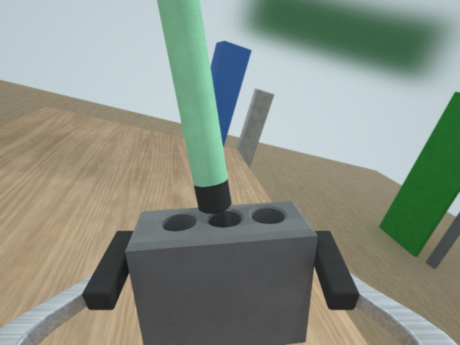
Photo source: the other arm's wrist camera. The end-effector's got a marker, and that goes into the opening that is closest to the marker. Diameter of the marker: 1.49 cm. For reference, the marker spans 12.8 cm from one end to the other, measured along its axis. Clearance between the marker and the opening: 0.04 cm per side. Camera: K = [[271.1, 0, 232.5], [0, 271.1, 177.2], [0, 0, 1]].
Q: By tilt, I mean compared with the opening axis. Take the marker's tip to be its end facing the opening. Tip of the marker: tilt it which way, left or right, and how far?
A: 7° to the left
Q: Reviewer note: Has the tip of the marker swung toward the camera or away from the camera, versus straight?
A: The tip has swung 4° toward the camera.
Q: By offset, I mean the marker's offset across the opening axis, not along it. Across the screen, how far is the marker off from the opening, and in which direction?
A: 4 mm to the left
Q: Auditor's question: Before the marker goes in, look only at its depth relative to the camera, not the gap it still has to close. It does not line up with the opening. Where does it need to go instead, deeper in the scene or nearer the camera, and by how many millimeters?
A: Deeper in the scene, 1 mm
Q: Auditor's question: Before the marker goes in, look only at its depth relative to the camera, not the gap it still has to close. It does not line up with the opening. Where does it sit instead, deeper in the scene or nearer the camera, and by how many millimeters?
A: Nearer the camera, 1 mm
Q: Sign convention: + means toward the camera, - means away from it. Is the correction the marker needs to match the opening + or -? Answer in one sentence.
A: The correction is -.
